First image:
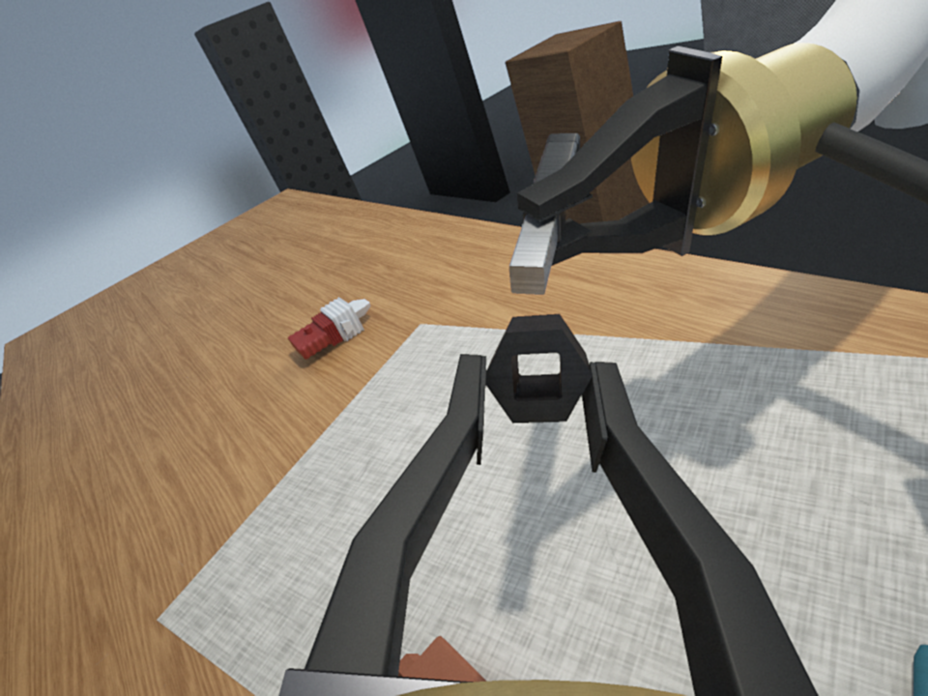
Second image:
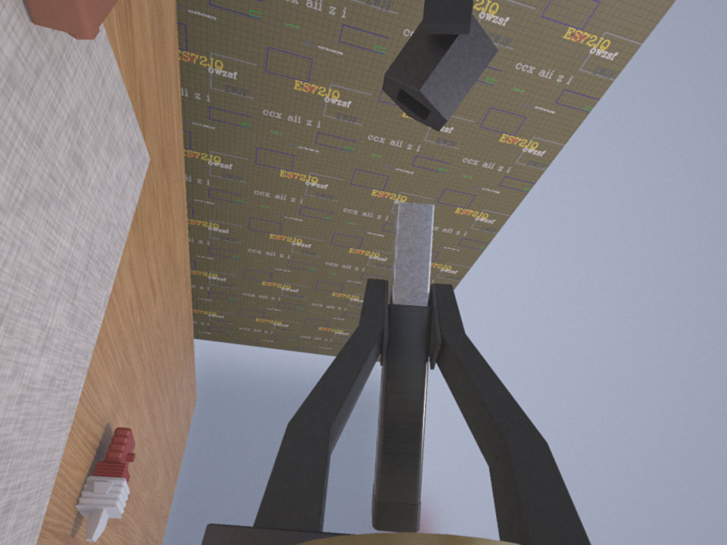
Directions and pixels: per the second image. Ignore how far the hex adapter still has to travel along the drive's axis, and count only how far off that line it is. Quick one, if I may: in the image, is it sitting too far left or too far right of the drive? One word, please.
left
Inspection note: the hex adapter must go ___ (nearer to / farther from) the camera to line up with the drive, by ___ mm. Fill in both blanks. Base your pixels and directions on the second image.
Farther from, 9.6 mm
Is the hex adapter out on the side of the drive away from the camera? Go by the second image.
No
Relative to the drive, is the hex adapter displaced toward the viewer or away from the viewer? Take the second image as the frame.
Toward the viewer
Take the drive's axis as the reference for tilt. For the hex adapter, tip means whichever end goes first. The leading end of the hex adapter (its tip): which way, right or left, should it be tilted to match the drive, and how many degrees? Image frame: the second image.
Right, 32°
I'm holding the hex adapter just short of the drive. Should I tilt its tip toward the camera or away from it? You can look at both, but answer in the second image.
Toward the camera.
